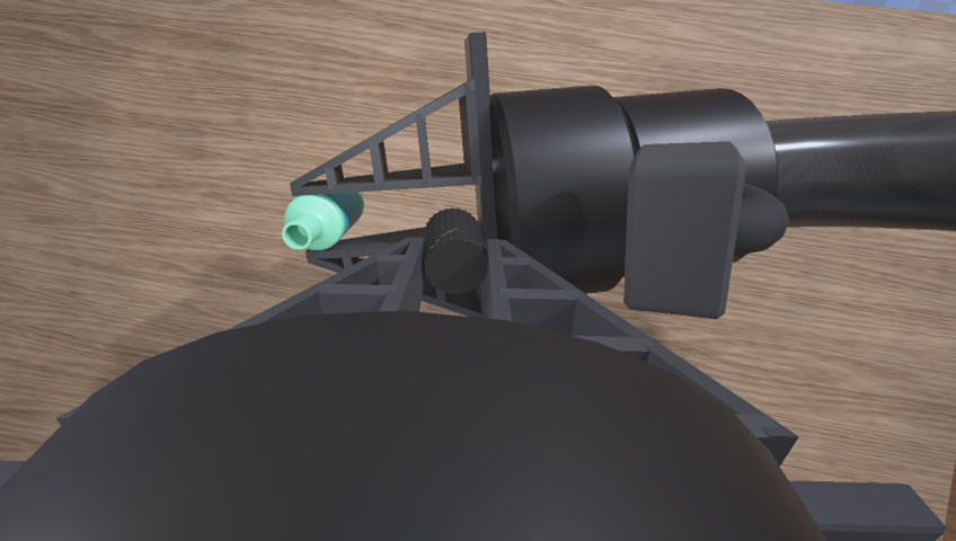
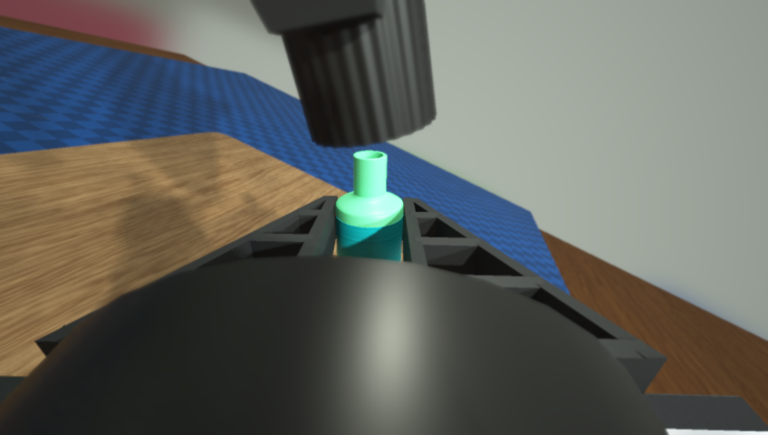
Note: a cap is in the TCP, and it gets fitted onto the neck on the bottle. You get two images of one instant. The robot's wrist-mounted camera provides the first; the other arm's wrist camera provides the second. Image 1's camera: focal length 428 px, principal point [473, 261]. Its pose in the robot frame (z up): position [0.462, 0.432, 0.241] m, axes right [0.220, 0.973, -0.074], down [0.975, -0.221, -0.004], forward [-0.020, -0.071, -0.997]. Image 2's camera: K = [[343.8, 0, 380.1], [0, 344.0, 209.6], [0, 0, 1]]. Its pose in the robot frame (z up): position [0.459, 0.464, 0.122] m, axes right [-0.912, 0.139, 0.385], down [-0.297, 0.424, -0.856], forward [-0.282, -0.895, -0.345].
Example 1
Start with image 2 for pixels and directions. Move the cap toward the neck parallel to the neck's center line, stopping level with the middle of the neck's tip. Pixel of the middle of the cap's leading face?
[371, 246]
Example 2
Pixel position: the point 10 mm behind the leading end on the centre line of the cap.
[357, 42]
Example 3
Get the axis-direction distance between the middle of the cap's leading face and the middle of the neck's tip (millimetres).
19 mm
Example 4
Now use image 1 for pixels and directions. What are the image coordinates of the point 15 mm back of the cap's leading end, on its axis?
[455, 260]
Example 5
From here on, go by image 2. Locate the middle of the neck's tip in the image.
[370, 154]
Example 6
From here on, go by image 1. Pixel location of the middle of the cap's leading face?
[452, 233]
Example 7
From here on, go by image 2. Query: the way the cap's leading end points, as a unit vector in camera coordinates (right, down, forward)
[0.18, 0.86, 0.48]
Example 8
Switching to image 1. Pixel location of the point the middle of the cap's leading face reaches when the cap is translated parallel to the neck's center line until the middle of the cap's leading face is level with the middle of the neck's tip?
[455, 217]
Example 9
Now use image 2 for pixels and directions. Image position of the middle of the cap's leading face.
[373, 124]
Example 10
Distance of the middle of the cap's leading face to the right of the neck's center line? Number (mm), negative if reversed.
1
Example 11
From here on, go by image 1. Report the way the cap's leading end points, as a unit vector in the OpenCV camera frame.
[-0.10, -0.53, 0.84]
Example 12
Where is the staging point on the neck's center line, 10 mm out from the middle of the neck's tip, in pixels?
[284, 245]
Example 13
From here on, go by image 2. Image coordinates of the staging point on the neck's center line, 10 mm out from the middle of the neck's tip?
[370, 121]
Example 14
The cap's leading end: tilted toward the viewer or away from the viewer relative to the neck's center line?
away
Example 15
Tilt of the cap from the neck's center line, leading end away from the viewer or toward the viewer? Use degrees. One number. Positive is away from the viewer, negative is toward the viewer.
5.2
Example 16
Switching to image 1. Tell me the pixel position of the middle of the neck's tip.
[296, 236]
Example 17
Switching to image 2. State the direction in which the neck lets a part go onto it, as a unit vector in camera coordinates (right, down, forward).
[-0.02, 0.91, 0.40]
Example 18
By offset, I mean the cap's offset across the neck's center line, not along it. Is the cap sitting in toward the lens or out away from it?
in
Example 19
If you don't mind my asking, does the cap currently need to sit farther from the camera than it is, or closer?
farther
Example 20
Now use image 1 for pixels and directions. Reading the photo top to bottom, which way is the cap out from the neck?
Toward the top
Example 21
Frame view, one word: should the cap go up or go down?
down
